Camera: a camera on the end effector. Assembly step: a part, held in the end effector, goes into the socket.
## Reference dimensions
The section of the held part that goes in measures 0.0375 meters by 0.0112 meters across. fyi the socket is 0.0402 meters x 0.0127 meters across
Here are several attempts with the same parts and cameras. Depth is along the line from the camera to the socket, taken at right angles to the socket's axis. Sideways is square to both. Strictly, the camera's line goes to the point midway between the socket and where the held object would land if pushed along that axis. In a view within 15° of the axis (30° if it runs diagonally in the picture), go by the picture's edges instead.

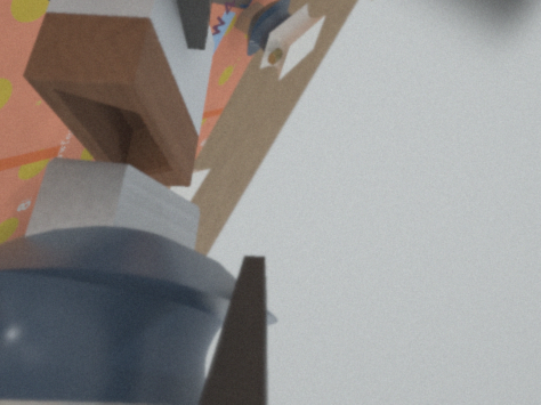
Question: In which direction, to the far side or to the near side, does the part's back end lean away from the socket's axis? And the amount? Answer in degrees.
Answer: 0°

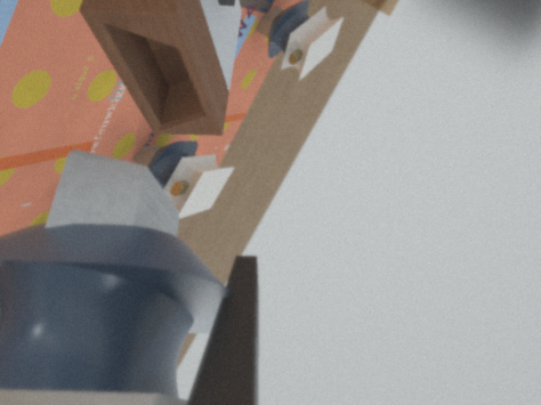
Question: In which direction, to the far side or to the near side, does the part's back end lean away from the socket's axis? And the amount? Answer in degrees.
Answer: 0°
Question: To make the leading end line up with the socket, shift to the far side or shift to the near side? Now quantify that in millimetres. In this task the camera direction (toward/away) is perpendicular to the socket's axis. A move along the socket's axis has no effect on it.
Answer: 0.0 mm

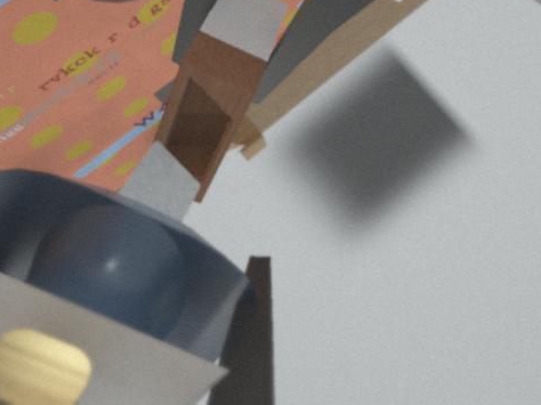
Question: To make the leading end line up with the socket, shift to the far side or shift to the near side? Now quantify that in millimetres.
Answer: far side, 9.3 mm

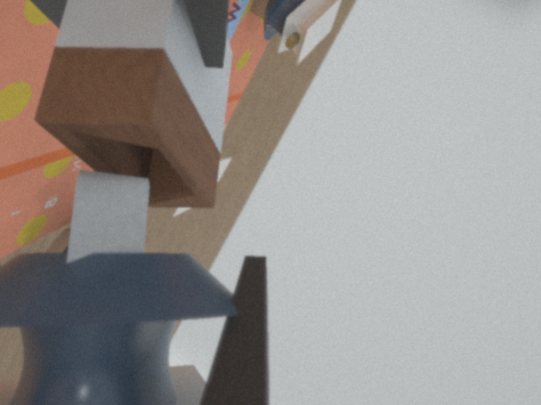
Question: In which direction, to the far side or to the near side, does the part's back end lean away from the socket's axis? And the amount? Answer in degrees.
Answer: far side, 9°
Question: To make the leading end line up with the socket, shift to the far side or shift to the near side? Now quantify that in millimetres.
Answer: near side, 1.8 mm

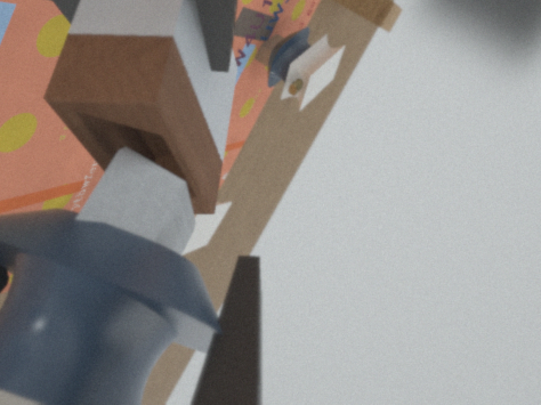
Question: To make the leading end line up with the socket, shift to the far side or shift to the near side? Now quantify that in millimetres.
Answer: near side, 3.2 mm

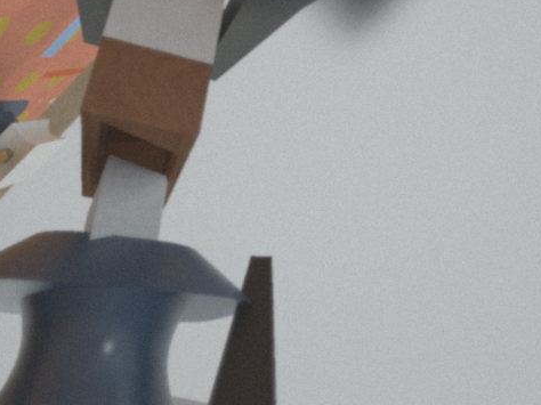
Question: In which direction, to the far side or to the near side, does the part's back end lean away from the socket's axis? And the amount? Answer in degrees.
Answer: far side, 1°
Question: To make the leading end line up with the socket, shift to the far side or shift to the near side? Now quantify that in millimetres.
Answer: near side, 3.5 mm

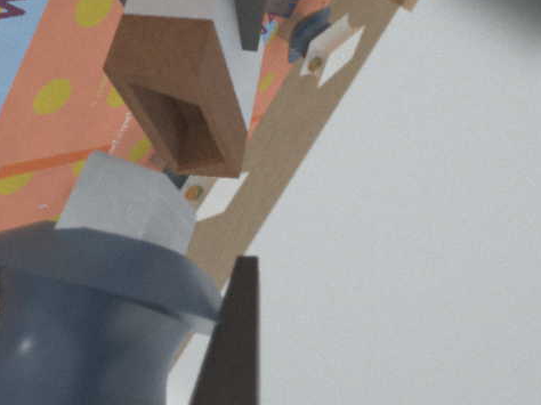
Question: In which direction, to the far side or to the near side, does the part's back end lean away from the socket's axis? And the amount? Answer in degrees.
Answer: far side, 5°
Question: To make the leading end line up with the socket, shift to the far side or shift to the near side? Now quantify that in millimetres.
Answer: far side, 5.6 mm
